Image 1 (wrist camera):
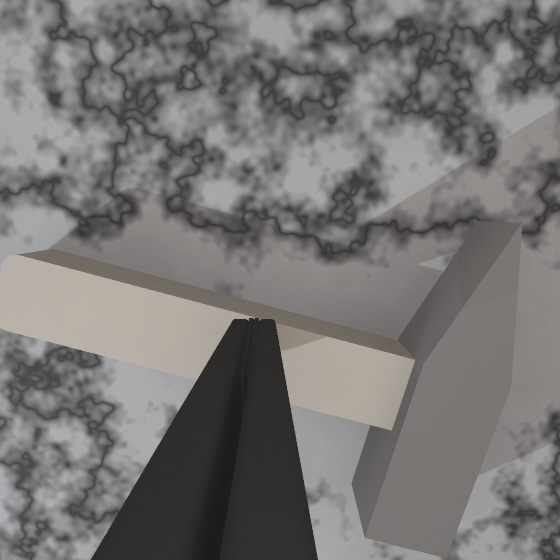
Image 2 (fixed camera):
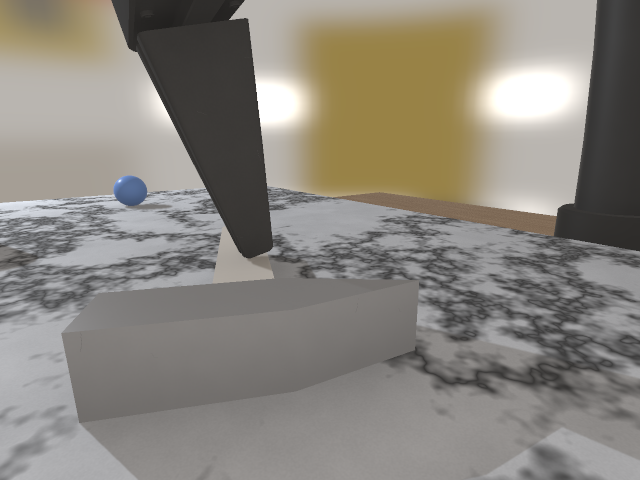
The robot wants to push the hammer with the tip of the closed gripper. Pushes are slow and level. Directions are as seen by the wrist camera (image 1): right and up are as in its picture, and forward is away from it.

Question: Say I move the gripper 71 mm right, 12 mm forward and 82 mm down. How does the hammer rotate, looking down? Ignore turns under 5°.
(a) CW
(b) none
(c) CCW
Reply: c

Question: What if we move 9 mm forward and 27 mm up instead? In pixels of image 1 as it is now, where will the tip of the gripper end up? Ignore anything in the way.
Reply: (256, 259)

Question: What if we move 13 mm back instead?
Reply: (251, 343)

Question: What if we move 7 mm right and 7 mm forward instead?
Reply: (276, 335)

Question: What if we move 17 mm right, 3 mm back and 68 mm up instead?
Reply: (304, 132)
